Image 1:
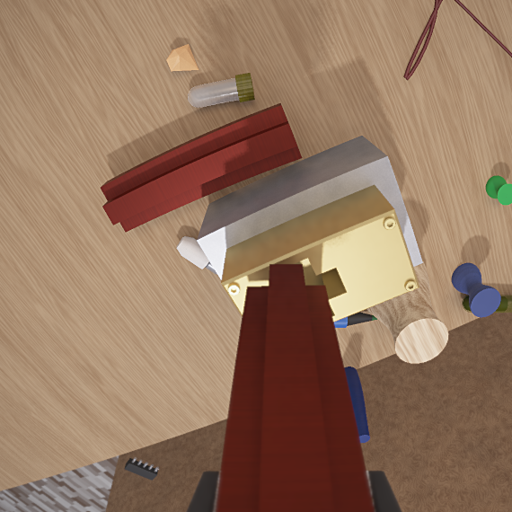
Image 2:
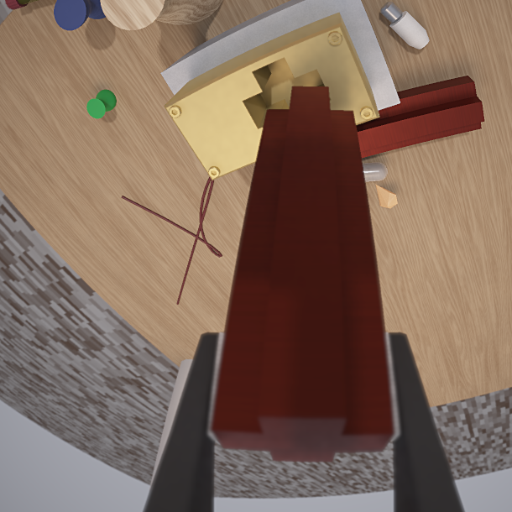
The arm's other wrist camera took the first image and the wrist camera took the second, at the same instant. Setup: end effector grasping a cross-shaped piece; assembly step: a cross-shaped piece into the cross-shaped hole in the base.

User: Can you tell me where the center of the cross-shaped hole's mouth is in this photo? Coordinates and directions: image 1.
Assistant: (307, 294)

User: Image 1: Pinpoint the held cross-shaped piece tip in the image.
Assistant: (286, 299)

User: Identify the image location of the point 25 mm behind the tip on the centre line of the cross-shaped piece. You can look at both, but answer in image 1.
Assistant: (287, 324)

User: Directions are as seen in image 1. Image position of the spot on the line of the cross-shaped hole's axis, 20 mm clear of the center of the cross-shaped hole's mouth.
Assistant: (311, 314)

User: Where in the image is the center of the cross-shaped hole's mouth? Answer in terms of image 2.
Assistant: (286, 99)

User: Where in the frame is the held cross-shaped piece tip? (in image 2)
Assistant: (309, 124)

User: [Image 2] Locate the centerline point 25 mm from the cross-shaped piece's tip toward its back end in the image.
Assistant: (309, 153)

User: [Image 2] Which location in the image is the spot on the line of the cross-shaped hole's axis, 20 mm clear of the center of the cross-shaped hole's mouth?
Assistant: (281, 114)

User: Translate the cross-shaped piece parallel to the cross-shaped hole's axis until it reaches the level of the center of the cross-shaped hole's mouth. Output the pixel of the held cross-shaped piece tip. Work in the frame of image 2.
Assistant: (311, 112)

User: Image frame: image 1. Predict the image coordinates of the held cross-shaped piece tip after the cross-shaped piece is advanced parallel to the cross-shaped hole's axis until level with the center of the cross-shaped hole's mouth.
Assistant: (284, 284)

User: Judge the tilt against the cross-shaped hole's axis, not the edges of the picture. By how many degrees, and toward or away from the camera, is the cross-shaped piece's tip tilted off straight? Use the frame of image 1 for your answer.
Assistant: 6 degrees, away from the camera.

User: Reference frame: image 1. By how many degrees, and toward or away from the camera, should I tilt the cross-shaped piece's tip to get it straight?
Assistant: 6 degrees, toward the camera.

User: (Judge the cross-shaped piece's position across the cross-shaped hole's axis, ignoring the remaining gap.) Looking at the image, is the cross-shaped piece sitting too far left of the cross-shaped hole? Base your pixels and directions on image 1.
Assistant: Yes

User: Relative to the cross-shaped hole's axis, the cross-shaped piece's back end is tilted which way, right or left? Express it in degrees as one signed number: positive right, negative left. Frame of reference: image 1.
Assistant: -1

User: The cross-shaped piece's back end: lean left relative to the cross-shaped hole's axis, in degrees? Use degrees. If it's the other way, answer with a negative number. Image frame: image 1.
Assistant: 1

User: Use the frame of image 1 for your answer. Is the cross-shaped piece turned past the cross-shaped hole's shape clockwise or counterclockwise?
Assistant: clockwise

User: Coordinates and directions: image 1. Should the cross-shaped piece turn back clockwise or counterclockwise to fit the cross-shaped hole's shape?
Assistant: counterclockwise

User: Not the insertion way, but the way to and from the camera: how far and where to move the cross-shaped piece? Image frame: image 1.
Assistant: 8.3 mm farther from the camera

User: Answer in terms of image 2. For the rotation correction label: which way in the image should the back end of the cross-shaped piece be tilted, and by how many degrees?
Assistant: Left, 3°
